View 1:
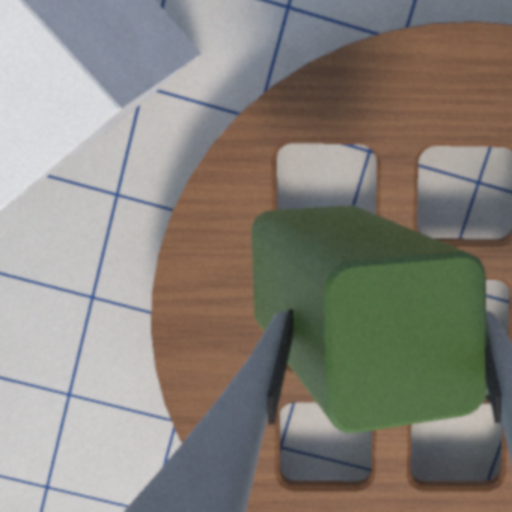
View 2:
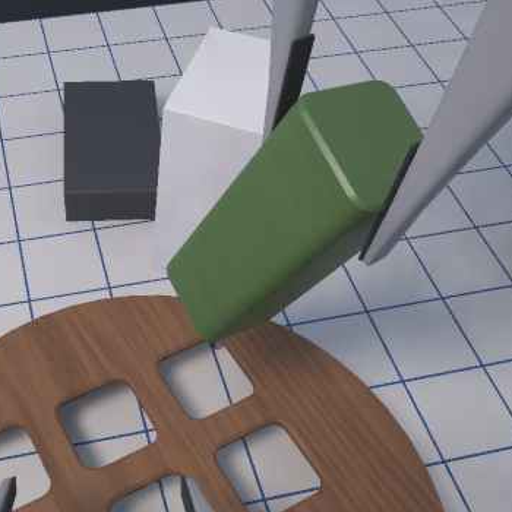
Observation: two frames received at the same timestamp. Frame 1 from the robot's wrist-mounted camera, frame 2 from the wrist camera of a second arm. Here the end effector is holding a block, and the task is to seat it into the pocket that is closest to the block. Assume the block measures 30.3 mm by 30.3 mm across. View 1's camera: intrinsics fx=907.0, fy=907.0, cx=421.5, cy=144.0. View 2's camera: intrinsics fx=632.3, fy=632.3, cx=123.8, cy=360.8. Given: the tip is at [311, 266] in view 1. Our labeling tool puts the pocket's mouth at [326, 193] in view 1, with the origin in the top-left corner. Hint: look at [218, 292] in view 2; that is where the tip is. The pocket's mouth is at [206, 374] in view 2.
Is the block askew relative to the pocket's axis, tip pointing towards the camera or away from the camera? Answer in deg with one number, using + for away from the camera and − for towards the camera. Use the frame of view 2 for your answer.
+6

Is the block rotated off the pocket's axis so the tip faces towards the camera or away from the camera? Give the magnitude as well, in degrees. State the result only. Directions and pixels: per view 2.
Away, 6°

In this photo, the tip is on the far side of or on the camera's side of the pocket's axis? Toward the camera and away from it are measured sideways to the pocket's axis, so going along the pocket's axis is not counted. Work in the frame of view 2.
Camera's side

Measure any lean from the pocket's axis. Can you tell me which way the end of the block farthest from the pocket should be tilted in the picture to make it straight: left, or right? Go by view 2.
Left

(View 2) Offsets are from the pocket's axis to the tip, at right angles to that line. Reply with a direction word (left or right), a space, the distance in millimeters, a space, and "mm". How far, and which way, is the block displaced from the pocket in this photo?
left 2.3 mm

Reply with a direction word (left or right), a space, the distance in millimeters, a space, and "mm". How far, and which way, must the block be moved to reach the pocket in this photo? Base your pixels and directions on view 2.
right 2.3 mm
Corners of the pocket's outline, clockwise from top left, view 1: [275, 144], [376, 146], [375, 241], [276, 240]
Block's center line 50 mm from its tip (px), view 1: [366, 308]
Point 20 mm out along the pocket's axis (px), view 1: [321, 213]
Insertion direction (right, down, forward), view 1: [-0.04, -0.24, 0.97]
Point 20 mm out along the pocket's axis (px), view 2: [212, 347]
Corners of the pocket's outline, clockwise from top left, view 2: [153, 359], [218, 330], [260, 388], [192, 421]
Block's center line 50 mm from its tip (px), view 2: [305, 208]
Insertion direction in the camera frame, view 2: [-0.01, 0.52, 0.85]
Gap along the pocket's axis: 54.6 mm
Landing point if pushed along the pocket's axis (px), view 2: [199, 376]
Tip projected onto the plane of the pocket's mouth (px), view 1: [325, 202]
